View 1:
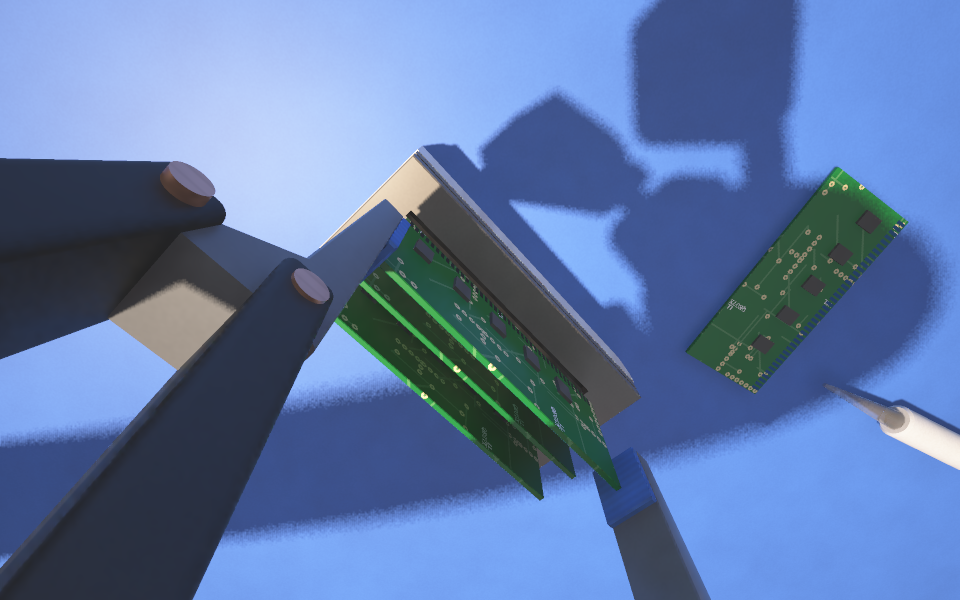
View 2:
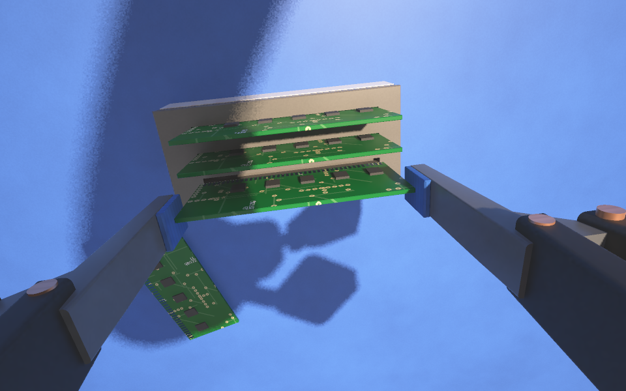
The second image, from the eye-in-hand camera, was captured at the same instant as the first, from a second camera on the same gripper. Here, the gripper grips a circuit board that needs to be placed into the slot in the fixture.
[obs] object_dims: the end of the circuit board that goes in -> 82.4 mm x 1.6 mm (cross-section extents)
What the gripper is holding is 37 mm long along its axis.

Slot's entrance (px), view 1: (504, 310)
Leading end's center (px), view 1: (504, 319)
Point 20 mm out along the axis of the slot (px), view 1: (507, 340)
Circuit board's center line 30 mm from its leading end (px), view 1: (510, 371)
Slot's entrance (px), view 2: (293, 170)
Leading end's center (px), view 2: (293, 174)
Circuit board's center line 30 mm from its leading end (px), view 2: (296, 198)
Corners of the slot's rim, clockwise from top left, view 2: (205, 178), (377, 157), (377, 162), (206, 183)
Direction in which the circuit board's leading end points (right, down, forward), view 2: [-0.10, -0.35, 0.93]
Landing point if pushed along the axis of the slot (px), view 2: (293, 170)
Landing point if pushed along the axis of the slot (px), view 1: (503, 310)

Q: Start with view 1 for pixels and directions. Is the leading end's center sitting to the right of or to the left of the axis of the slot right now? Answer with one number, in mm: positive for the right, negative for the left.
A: 0.0

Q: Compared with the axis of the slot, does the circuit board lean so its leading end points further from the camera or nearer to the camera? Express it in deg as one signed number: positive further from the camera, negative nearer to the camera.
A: 0

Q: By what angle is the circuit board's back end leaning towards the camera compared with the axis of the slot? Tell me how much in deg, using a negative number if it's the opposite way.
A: 0

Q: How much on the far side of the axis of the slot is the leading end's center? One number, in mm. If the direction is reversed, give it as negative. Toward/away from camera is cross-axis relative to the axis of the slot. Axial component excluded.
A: -0.1

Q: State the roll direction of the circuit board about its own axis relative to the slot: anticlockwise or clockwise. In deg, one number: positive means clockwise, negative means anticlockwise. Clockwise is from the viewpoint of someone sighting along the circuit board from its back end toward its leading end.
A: 0

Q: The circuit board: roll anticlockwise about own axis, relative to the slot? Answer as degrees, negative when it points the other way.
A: 0

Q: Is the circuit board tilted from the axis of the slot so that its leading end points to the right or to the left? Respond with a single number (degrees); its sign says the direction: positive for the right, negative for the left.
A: 0
